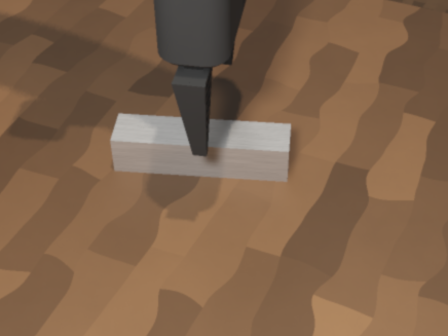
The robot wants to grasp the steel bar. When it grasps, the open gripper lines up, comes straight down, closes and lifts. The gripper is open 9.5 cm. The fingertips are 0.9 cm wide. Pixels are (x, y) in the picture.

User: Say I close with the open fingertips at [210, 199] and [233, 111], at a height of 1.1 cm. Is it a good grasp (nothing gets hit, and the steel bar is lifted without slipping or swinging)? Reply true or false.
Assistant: true
